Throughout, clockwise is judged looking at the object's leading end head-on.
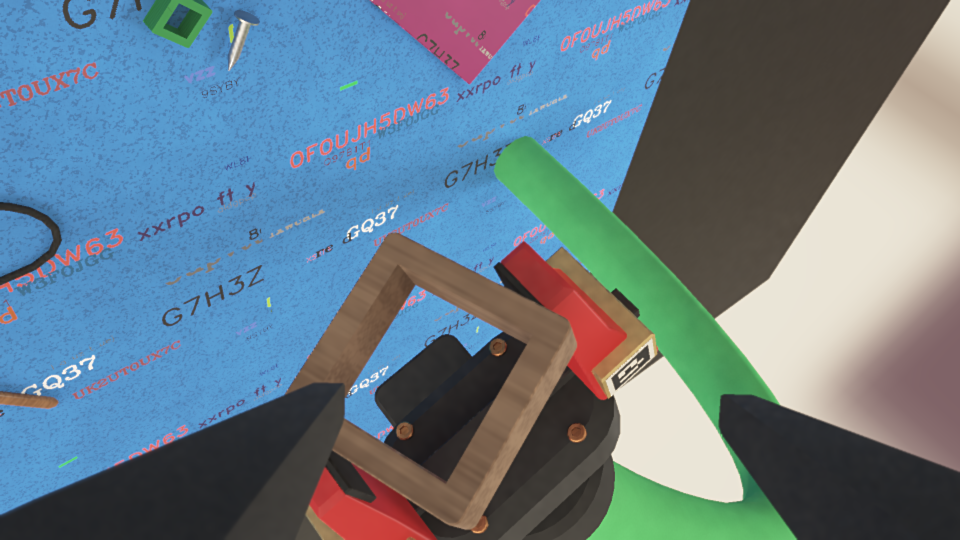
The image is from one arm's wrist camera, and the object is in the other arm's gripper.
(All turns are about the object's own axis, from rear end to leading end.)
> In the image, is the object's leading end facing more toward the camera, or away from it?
toward

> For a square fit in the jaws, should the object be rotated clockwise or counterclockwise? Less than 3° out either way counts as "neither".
clockwise
